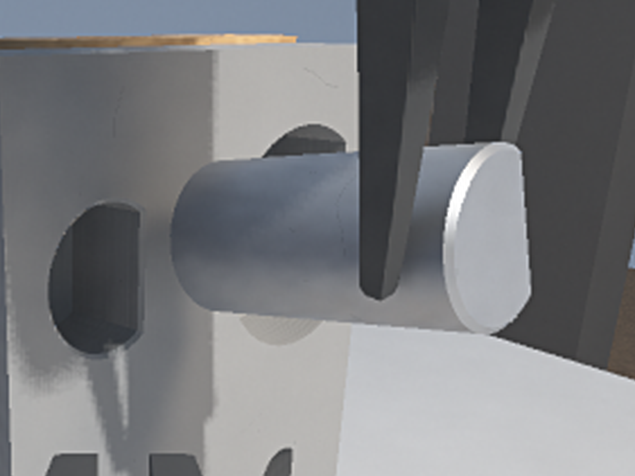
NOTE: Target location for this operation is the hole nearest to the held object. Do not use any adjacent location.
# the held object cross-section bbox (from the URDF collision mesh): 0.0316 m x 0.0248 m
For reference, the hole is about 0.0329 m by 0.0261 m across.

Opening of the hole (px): [109, 280]
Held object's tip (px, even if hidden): [219, 237]
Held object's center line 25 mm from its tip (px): [313, 238]
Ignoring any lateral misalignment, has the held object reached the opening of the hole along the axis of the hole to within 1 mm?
No
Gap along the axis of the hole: 0.0137 m
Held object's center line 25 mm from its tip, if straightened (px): [315, 256]
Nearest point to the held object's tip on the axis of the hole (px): [155, 292]
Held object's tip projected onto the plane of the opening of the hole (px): [172, 227]
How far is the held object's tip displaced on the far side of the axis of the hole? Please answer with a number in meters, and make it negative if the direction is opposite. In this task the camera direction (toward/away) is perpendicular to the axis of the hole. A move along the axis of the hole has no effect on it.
0.0157
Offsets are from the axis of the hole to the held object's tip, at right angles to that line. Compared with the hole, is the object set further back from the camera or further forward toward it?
Further back
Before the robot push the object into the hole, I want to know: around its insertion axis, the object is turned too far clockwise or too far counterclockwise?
Too far counterclockwise
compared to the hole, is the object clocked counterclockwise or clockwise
counterclockwise
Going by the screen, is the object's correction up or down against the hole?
The correction is down on the screen.
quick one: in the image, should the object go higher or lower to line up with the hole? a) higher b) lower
b
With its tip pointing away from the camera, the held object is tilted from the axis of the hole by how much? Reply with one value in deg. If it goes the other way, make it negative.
5
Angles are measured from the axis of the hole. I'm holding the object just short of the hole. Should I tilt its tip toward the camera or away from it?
Toward the camera.
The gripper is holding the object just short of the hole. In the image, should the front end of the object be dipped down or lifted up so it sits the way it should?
up
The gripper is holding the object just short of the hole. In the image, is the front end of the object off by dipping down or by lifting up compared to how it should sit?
down
